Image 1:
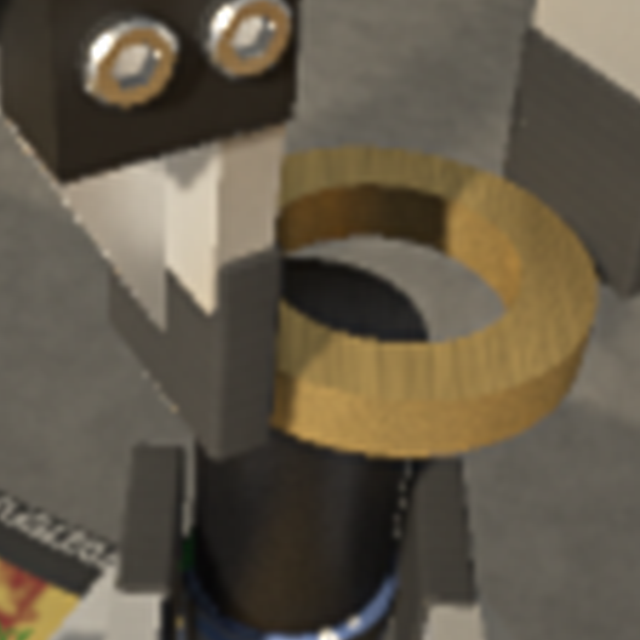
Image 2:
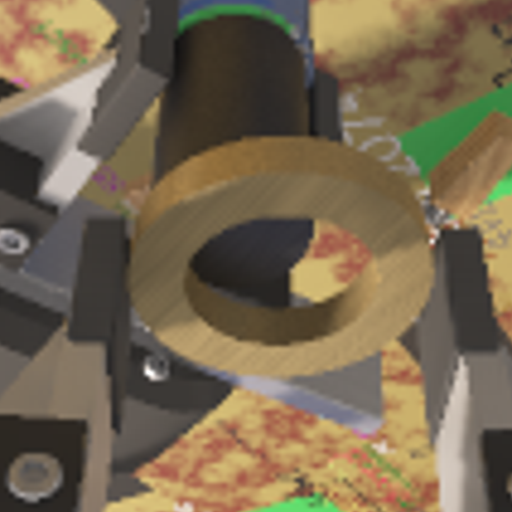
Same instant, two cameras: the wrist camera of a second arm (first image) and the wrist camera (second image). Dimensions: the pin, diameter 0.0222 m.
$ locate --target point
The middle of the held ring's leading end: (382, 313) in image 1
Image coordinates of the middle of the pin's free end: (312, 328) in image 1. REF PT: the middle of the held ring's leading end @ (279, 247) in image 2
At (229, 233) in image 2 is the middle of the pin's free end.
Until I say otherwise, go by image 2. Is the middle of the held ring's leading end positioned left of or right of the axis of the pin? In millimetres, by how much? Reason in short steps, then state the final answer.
Leading end at (279, 247), pin at (229, 233)
Gap along the axis ≈ 0.6 mm
Pushed straight on, it lands at (279, 244)
Its miss has a component of 50.1 px right
Scale that way ≈ 7.5 px/mm
Offset = 50.1 / 7.5 = 6.7 mm
So: 6.7 mm right

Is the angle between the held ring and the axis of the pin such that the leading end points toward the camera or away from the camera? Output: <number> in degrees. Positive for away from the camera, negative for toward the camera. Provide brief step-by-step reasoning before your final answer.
If it were straight, the held ring would be seen about 47° from end-on
It's seen about 47° from end-on
Its tail end leans 47 - 47 = 0°
So: 0

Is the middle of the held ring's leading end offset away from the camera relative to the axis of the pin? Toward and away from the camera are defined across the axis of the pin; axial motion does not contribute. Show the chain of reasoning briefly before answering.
Image 2: leading end at (279, 247), pin at (229, 233)
Image 1: leading end at (382, 313), pin at (312, 328)
Let g be the gap along the axis, d the offset away from image 2's camera, and s the offset to the right in image 2
s ≈ 6.7 mm
In image 2 it looks 1.7 mm out along the axis: 0.73 g + 0.69 d - 0.02 s = 1.7
In image 1 it looks 2.0 mm out along the axis: 0.77 g - 0.51 d + 0.39 s = 2.0
Solving: g = 0.6 mm, d = 2.1 mm
So: yes
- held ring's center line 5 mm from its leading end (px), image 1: (388, 271)
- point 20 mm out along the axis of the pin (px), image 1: (327, 150)
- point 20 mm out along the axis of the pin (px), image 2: (225, 354)
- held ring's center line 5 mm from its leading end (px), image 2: (280, 275)
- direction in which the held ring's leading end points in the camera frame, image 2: [0.05, -0.61, 0.79]
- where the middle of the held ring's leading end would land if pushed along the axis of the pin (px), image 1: (381, 318)

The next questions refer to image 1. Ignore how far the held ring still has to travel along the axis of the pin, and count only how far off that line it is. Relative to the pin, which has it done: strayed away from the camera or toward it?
away

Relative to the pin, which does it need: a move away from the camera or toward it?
toward
